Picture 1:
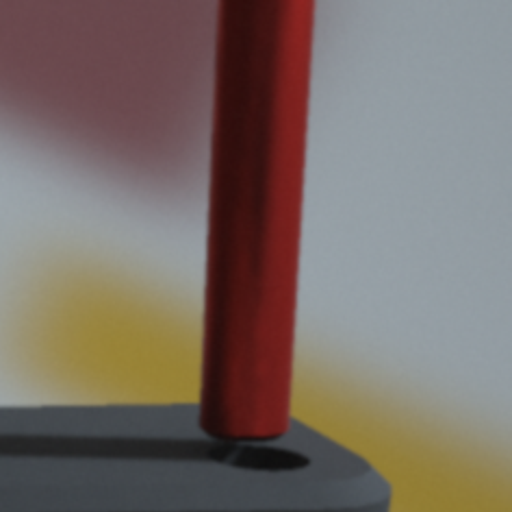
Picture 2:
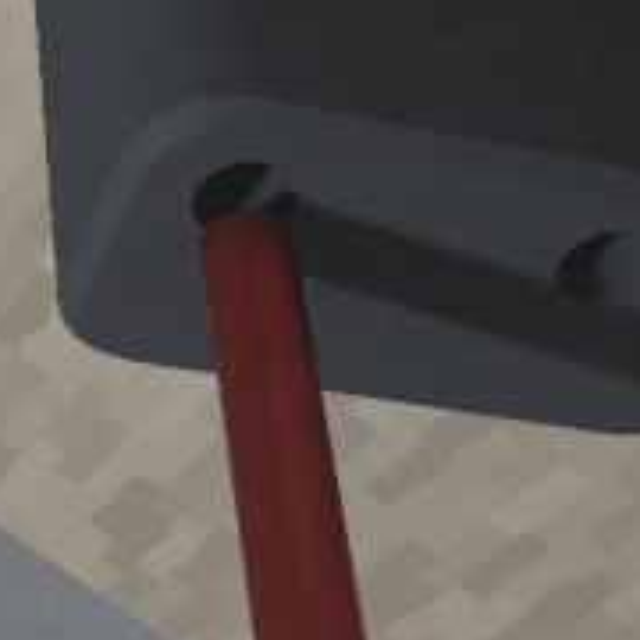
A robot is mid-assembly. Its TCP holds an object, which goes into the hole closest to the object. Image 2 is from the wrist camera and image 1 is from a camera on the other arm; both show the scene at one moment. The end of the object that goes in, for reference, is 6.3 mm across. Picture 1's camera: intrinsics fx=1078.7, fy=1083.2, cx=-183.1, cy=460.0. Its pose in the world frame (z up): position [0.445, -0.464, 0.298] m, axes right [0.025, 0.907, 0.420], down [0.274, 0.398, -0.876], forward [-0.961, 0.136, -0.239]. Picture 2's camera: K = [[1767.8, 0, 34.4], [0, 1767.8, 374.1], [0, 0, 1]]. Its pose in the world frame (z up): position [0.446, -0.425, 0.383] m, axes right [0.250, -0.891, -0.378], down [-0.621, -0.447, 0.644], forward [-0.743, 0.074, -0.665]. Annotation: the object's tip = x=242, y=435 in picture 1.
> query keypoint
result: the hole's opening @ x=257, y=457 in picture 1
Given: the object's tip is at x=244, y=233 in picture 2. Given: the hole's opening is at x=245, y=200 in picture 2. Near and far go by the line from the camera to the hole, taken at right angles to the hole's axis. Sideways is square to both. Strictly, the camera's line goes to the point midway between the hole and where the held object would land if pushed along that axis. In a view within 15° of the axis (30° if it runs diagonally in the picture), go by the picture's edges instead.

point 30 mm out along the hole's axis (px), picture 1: x=300, y=12
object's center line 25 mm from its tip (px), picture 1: x=261, y=79
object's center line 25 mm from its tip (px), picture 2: x=297, y=562
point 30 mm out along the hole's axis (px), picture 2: x=313, y=588
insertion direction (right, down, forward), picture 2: [-0.05, -0.77, 0.63]
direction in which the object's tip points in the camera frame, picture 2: [-0.05, -0.81, 0.59]
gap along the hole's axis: 1.2 mm
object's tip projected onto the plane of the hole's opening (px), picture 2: x=242, y=221
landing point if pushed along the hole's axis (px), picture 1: x=241, y=450
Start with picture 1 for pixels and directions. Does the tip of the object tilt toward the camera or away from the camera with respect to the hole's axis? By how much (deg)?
toward, 2°
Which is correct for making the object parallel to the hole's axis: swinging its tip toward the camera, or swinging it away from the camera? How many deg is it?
away, 2°
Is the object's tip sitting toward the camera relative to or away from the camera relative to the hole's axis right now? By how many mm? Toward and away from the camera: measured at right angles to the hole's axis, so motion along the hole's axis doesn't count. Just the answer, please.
away, 1.5 mm
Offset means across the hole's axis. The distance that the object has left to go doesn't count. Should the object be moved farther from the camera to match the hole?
No
